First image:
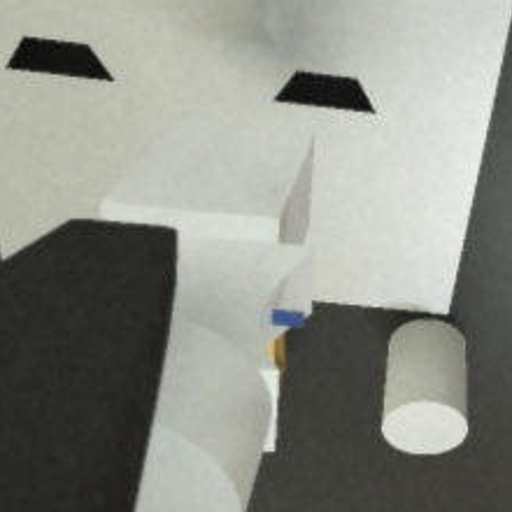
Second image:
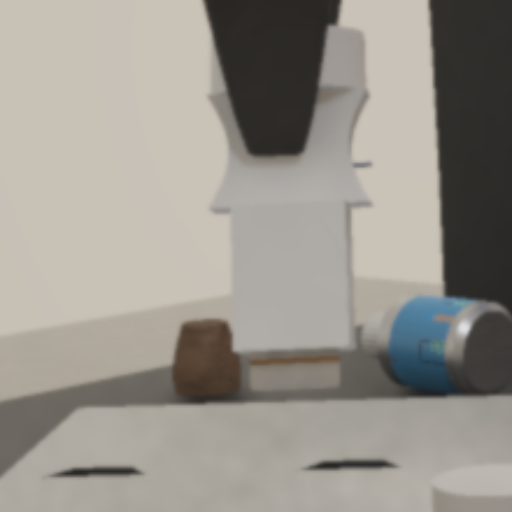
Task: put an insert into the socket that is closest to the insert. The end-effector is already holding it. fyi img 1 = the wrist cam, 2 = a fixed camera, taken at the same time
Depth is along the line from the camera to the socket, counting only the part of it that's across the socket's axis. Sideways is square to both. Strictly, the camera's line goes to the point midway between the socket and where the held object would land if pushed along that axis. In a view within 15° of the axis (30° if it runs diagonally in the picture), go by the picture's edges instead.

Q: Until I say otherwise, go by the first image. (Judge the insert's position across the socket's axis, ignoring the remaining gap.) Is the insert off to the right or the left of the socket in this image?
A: The left

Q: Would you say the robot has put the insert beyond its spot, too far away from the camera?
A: Yes

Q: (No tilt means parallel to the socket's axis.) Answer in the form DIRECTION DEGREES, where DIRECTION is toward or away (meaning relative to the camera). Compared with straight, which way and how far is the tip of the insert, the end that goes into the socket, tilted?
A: away 12

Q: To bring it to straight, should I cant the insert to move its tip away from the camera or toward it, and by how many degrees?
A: Tip toward the camera, 12°

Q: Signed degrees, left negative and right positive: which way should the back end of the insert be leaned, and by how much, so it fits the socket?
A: +4°

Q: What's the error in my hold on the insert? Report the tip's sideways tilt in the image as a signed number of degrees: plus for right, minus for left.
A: 4°
